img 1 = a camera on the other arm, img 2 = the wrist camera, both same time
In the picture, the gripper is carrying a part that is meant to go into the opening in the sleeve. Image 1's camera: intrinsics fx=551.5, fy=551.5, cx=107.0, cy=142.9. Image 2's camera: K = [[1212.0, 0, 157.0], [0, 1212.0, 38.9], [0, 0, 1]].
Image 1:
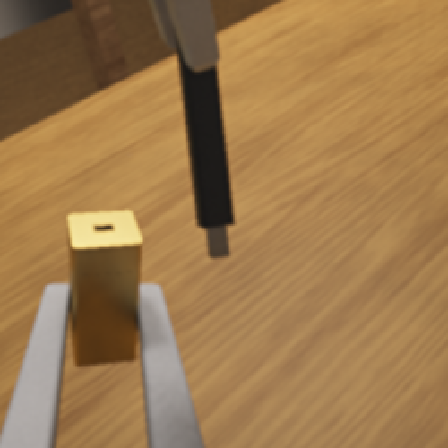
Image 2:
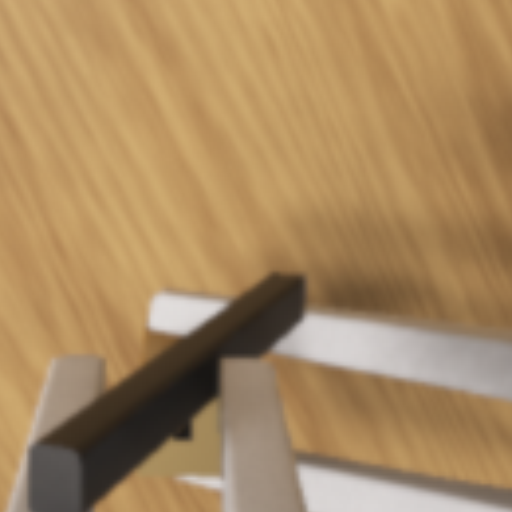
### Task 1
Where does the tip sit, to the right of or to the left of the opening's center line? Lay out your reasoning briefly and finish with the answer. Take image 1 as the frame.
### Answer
Tip at (219, 256), opening at (103, 228)
Gap along the axis ≈ 2.2 mm
Pushed straight in, it lands at (218, 265)
Its miss has a component of 116.2 px to the right
Scale that way ≈ 4.39 px/mm
Offset = 116.2 / 4.39 = 26.5 mm
=> Right
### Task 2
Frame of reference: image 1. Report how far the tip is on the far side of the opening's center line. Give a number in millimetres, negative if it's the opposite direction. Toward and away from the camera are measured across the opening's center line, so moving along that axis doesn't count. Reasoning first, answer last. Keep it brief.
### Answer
Image 1: tip at (219, 256), opening at (103, 228)
Image 2: tip at (300, 286), opening at (182, 425)
Let g be the gap along the axis, d the offset away from image 1's camera, and s the offset to the right in image 1
s ≈ 26.5 mm
In image 1 it looks -5.9 mm out along the axis: 0.84 g + 0.53 d - 0.06 s = -5.9
In image 2 it looks 18.6 mm across the axis (right is positive): -0.96 d + 0.29 s = 18.6
Solving: g = 2.0 mm, d = -11.4 mm
=> -11.4
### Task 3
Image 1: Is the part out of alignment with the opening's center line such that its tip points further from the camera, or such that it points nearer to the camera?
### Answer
Nearer
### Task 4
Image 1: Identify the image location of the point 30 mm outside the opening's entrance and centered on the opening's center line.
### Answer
(105, 111)
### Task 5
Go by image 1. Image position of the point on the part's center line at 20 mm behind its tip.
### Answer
(208, 164)
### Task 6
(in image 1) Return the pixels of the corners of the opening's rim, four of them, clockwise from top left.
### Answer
(93, 225), (112, 224), (114, 230), (95, 231)
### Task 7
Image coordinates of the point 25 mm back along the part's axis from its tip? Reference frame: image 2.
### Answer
(244, 331)
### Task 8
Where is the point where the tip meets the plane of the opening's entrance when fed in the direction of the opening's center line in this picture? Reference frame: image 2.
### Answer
(298, 283)
